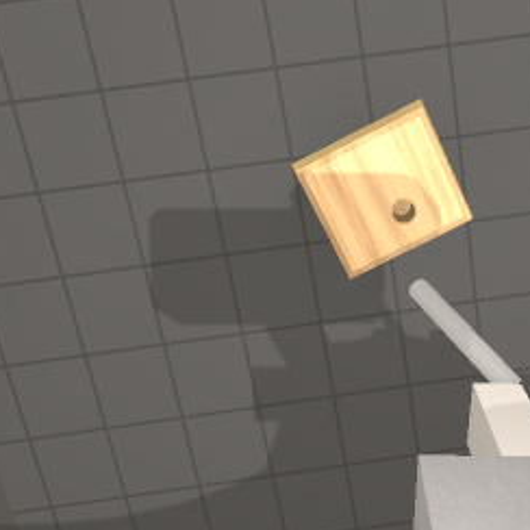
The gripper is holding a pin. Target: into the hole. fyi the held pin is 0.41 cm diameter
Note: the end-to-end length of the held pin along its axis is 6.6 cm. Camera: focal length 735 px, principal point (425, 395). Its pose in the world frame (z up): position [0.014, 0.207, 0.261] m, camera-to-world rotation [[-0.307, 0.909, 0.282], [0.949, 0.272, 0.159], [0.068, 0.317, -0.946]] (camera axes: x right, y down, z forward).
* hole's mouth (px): (404, 211)
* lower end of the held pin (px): (418, 288)
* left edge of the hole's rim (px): (392, 211)
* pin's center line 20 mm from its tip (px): (472, 346)
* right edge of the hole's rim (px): (415, 211)
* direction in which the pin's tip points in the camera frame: [-0.48, -0.60, 0.64]
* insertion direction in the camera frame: [-0.07, -0.32, 0.95]

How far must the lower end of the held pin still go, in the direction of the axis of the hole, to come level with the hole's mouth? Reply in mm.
Can't tell exactly when looking along the axis: about 9 to 26 mm. A side view would settle it.
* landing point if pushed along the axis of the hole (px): (413, 273)
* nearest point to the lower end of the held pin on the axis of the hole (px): (407, 219)

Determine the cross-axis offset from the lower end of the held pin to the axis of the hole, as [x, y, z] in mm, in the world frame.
[-11.8, -5.9, 0.0]

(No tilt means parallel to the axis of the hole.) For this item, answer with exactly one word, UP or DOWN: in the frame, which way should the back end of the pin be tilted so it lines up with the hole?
UP

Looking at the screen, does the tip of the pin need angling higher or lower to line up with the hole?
Lower

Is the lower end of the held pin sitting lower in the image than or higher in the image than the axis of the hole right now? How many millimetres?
13.0 mm lower

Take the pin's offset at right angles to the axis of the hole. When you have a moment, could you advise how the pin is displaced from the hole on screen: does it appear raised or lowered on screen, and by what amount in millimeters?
Lowered, 13.0 mm

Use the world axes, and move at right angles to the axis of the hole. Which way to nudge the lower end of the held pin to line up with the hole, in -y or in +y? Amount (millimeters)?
5.9 mm -y

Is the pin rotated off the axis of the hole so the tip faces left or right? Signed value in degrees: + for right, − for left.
-25

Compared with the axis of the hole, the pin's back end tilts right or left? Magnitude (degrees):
25 deg right
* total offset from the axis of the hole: 13.2 mm
